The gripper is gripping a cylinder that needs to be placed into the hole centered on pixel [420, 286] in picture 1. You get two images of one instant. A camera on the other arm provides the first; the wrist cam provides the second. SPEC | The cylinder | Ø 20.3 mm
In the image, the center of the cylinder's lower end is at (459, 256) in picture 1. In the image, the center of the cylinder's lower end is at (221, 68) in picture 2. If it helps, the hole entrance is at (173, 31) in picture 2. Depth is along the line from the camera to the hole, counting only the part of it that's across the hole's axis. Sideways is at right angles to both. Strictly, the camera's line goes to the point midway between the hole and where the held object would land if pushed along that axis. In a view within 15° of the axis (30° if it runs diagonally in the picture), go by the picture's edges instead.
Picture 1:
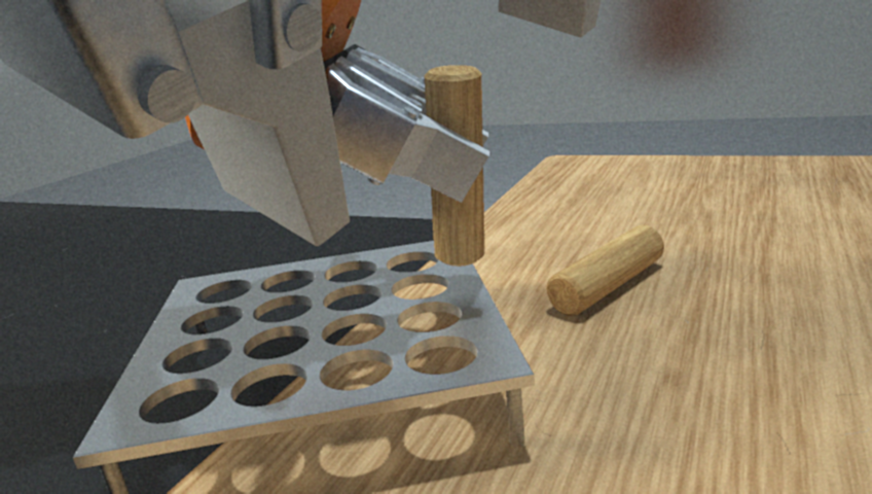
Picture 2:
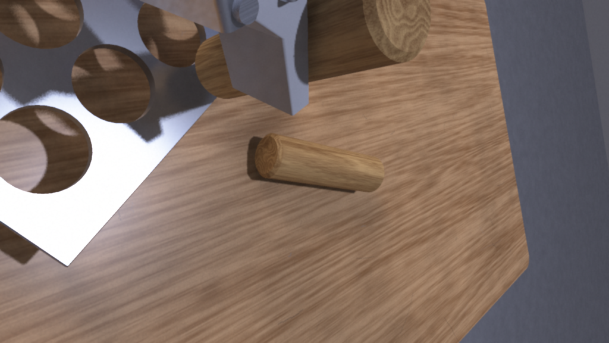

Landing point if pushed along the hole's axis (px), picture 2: (204, 77)
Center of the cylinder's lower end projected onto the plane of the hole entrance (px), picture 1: (462, 282)
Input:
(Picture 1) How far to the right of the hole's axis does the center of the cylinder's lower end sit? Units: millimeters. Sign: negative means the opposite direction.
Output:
17.5
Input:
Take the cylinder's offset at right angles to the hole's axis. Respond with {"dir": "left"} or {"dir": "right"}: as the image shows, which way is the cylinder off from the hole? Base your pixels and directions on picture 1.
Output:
{"dir": "right"}
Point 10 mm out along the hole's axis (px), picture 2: (187, 21)
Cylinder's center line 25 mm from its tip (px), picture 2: (263, 54)
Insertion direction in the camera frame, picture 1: [0.10, 0.93, 0.36]
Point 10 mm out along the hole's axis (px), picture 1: (417, 263)
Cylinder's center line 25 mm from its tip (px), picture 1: (457, 198)
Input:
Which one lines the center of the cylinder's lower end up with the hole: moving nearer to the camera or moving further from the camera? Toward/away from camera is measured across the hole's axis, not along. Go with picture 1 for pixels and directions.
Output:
Further
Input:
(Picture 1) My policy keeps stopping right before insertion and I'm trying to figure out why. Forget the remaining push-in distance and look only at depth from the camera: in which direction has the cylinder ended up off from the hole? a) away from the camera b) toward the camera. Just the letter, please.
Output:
b
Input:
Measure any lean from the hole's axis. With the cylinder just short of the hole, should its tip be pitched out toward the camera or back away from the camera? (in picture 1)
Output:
Out toward the camera
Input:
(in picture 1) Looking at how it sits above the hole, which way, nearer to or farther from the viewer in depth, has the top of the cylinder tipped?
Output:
Toward the viewer
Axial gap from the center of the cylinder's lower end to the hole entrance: 11.6 mm
